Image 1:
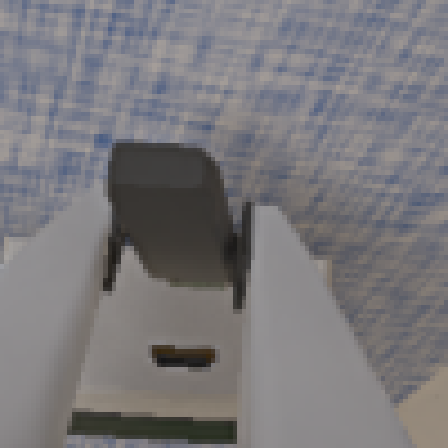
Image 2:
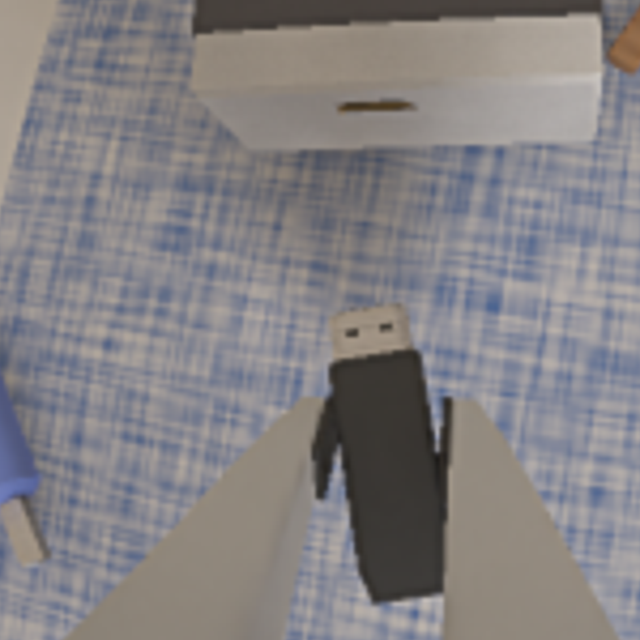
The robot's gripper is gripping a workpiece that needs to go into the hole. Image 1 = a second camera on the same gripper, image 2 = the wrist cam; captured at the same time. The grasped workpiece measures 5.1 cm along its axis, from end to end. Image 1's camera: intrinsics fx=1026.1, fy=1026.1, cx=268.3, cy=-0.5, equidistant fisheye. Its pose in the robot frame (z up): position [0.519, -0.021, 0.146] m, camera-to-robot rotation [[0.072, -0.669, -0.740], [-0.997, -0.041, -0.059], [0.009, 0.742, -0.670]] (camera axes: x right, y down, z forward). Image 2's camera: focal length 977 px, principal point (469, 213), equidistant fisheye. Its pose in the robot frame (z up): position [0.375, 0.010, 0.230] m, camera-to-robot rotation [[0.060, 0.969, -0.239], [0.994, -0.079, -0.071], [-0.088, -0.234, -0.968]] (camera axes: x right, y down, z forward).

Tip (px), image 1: (199, 277)
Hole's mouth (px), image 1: (183, 357)
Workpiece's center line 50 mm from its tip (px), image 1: (156, 167)
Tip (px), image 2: (367, 311)
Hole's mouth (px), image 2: (375, 105)
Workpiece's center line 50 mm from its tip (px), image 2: (412, 593)
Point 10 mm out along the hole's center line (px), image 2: (373, 157)
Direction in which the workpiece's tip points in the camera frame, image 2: [-0.18, -0.90, 0.39]
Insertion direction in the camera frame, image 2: [0.00, -0.97, 0.23]
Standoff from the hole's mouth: 38.2 mm
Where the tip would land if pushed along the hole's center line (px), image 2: (372, 107)
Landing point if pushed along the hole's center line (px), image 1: (186, 354)
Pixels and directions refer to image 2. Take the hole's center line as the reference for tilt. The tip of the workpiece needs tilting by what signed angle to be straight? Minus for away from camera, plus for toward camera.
+11°
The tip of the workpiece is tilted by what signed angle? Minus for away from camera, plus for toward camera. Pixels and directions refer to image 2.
-11°
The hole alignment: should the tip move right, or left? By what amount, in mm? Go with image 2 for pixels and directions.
Right, 0.5 mm
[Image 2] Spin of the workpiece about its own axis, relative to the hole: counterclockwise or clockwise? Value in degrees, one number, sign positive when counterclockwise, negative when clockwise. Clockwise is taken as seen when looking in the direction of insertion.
-5
